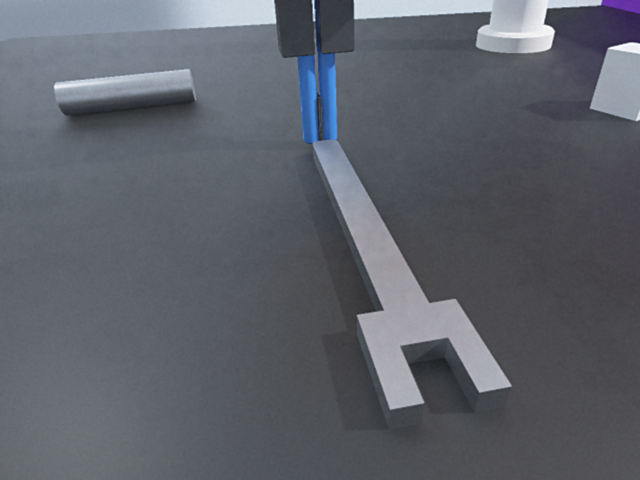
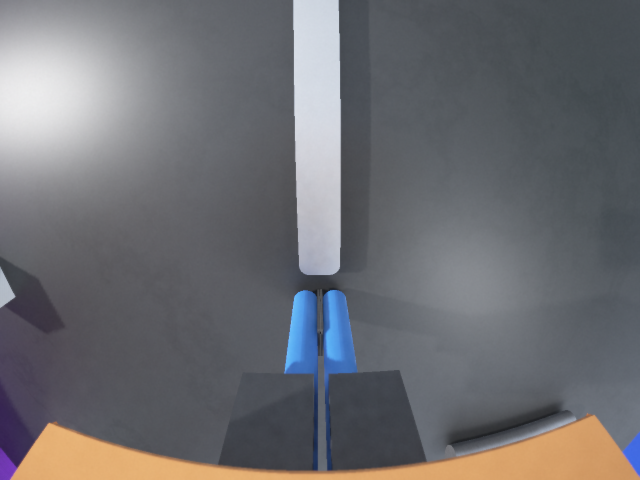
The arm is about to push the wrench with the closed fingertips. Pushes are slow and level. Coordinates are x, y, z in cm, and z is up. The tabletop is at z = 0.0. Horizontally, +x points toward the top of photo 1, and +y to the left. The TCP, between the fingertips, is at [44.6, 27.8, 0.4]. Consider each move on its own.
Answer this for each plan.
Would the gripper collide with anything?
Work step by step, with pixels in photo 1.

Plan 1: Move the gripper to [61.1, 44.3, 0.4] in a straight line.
Path of the gripper's tip: [320, 139] to [164, 87]
Height above the table: 0.4 cm to 0.4 cm
After 15.7 cm, a finger hits the solid steel rod at [192, 89].
Answer: Yes.

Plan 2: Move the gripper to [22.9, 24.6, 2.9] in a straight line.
Path of the gripper's tip: [320, 139] to [424, 332]
Height above the table: 0.4 cm to 2.9 cm
After 1.0 cm, a finger hits the wrench at [323, 140].
Answer: Yes.

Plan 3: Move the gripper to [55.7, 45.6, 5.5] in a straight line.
Path of the gripper's tip: [320, 139] to [118, 47]
Height above the table: 0.4 cm to 5.5 cm
Nothing is in the way.
Answer: No.

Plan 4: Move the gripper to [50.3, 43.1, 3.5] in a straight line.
Path of the gripper's tip: [320, 139] to [131, 85]
Height above the table: 0.4 cm to 3.5 cm
Nothing is in the way.
Answer: No.
